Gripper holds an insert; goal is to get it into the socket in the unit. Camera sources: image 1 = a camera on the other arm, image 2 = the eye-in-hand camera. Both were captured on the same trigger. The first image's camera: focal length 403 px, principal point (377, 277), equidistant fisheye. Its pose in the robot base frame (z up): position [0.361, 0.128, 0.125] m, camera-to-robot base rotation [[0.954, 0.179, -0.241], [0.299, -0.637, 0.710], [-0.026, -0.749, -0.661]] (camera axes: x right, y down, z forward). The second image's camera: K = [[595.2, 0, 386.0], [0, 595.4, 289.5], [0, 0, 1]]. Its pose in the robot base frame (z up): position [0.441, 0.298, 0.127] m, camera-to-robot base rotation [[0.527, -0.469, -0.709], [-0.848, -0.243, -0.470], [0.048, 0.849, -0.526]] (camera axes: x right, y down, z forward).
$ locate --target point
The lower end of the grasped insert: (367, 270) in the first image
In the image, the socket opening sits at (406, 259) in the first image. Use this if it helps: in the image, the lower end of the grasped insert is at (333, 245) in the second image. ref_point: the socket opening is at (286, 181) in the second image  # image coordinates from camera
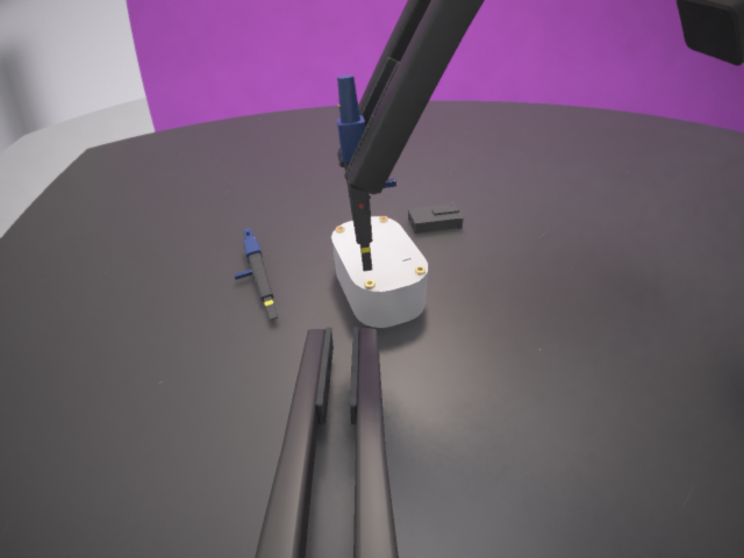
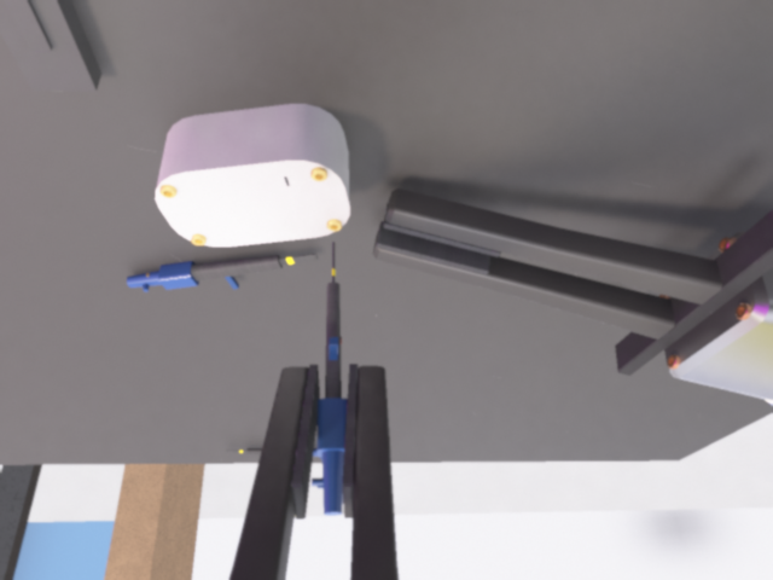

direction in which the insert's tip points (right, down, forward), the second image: [-0.04, -0.87, 0.48]
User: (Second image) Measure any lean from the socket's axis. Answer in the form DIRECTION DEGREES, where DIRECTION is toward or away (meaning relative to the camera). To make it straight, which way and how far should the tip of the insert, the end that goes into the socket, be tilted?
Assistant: away 3
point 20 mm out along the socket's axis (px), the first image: (407, 218)
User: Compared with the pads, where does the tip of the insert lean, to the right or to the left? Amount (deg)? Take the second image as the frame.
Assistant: 1 deg left
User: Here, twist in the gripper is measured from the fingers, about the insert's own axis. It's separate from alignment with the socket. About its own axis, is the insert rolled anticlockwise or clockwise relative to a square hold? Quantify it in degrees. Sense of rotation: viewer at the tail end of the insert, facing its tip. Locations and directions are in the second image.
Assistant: Hard to tell from this view: probably between 12 deg clockwise and 17 deg anticlockwise. I'd look again from closer, or from another side.
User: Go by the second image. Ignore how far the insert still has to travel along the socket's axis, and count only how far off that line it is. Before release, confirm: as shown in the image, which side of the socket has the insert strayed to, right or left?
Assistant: Right
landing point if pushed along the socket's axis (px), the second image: (333, 224)
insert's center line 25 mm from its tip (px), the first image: (361, 213)
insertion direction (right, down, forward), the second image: [-0.05, -0.85, 0.53]
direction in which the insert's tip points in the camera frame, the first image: [0.07, 0.74, 0.66]
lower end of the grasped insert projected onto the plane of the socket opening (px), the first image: (368, 285)
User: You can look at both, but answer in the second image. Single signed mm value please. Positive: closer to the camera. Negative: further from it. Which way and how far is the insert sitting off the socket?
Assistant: -17
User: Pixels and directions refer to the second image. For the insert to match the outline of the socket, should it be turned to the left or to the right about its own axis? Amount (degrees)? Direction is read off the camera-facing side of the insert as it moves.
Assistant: Can't tell exactly from this view: somewhere between 16 deg left and 13 deg right. I'd look again from closer, or from another side.
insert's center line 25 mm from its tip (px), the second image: (333, 325)
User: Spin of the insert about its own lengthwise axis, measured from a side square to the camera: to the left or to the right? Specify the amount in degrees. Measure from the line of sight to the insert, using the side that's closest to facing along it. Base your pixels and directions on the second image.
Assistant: Can't tell exactly from this view: probably between 11 deg left and 18 deg right. A closer look or another angle would help.
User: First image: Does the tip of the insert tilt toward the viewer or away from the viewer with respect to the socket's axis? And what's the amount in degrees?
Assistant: 0 deg
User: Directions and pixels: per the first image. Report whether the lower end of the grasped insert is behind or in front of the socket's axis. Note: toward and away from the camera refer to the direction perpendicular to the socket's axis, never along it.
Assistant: in front
